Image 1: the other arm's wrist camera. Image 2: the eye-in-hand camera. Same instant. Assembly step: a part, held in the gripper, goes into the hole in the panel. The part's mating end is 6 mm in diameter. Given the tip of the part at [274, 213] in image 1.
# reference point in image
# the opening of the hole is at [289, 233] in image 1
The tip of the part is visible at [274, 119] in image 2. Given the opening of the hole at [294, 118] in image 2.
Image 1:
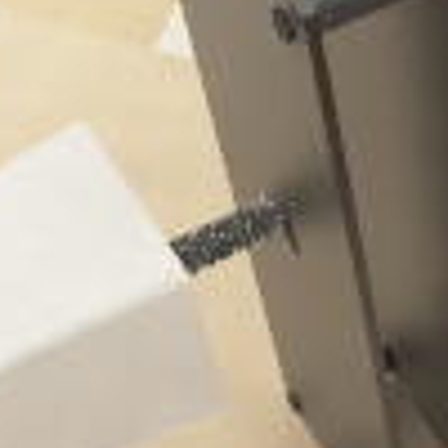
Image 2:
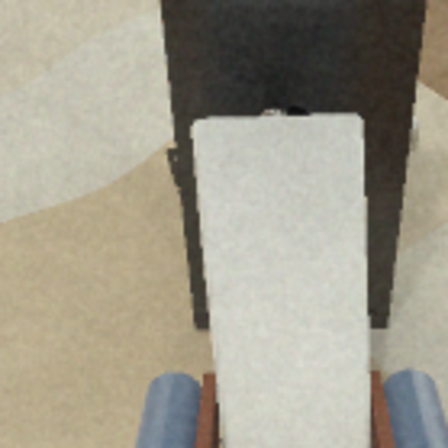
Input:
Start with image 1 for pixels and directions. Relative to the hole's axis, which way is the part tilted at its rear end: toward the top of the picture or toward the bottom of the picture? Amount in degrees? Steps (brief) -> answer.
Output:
Tip at [274, 213]
30 mm back along its center line: [78, 308]
If it were straight, that would be at [74, 303]
The difference has a component of 6.1 px toward the bottom of the picture
At about 7.65 px/mm, that's 6.1 / 7.65 = 0.8 mm
Its rear end leans asin(0.8 / 30) = 2° that way, so its tip points toward the top of the picture
=> 2 degrees down
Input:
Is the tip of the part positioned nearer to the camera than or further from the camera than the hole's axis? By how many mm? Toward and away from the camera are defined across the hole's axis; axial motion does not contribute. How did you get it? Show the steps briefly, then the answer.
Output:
Image 1: tip at [274, 213], hole at [289, 233]
Image 2: tip at [274, 119], hole at [294, 118]
Let g be the gap along the axis, d the offset away from image 1's camera, and s the offset downward in image 1
s ≈ -3.3 mm
In image 1 it looks 0.7 mm out along the axis: 0.98 g + 0.18 d = 0.7
In image 2 it looks -4.2 mm across the axis (right is positive): -0.66 d + 0.75 s = -4.2
Solving: g = 0.2 mm, d = 2.6 mm
=> 2.6 mm further
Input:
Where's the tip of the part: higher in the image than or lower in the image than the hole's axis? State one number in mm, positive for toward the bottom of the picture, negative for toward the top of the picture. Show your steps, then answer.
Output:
Tip at [274, 213], hole at [289, 233]
Gap along the axis ≈ 0.2 mm
Pushed straight in, it lands at [275, 212]
Its miss has a component of 24.9 px toward the top of the picture
Scale that way ≈ 7.44 px/mm
Offset = 24.9 / 7.44 = 3.3 mm
=> -3.3
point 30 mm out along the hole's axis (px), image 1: [89, 324]
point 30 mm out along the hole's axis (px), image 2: [297, 223]
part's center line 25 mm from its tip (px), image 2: [279, 205]
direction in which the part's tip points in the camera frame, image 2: [-0.05, -0.79, 0.61]
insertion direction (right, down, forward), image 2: [-0.02, -0.79, 0.61]
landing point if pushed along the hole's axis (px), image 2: [274, 118]
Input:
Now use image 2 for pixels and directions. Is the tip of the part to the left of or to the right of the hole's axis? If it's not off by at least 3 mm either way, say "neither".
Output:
left
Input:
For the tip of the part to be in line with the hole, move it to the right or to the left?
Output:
right
